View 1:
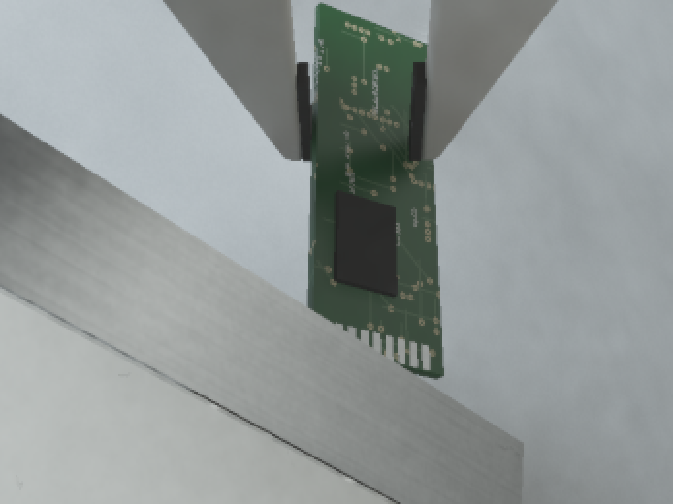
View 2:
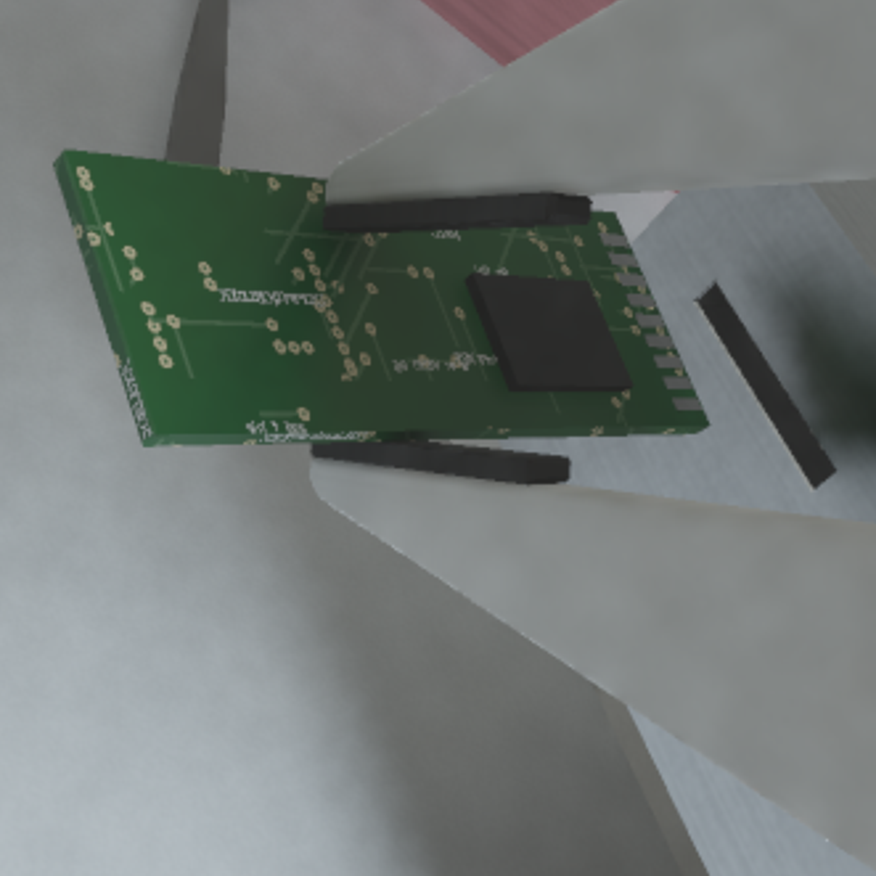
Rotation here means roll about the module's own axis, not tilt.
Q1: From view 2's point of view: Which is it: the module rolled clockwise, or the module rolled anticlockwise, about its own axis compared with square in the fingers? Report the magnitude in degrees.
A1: Anticlockwise, 32°
